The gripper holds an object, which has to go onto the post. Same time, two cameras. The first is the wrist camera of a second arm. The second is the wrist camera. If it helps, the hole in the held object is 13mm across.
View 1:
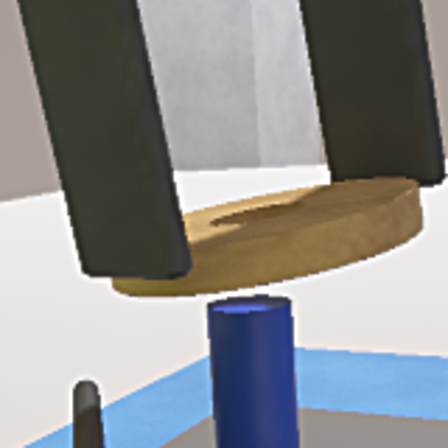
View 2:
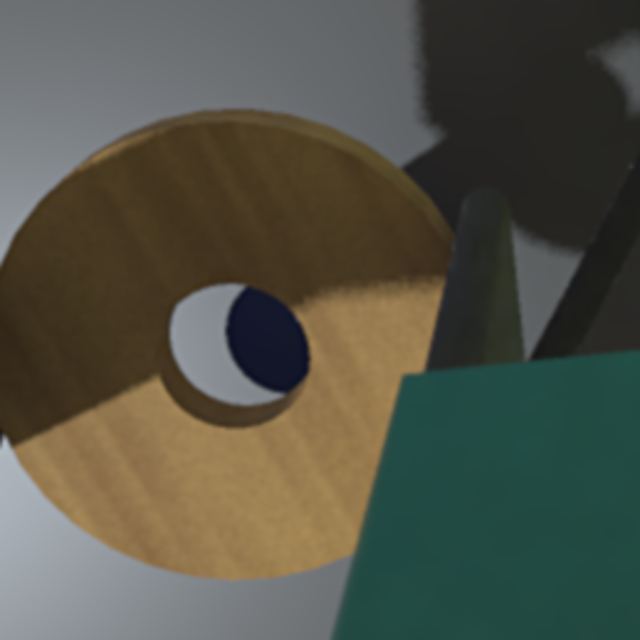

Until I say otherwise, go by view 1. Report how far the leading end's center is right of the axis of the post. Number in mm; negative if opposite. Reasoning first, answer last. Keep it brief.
Leading end at (264, 254), post at (248, 302)
Gap along the axis ≈ 6.4 mm
Pushed straight on, it lands at (267, 302)
Its miss has a component of 18.4 px right
Scale that way ≈ 7.55 px/mm
Offset = 18.4 / 7.55 = 2.4 mm
=> 2.4
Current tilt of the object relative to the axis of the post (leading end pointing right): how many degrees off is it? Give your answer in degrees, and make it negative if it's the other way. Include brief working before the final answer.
Leading end at (264, 254)
10 mm back along its center line: (250, 179)
If it were straight, that would be at (260, 177)
The difference has a component of 10.4 px left
At about 7.78 px/mm, that's 10.4 / 7.78 = 1.3 mm
Its back end leans asin(1.3 / 10) = 7° that way, so its leading end points right
=> 7
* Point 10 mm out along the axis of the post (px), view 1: (244, 228)
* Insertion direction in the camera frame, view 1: [0.08, 0.97, 0.22]
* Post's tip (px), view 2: (286, 334)
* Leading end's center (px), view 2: (245, 335)
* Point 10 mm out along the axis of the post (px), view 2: (253, 366)
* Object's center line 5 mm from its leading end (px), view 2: (234, 355)
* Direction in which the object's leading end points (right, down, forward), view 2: [-0.08, -0.20, 0.98]
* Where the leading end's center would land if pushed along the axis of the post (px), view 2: (267, 316)
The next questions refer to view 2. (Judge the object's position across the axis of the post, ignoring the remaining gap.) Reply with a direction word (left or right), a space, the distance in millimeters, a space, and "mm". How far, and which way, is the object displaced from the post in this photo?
left 1.8 mm
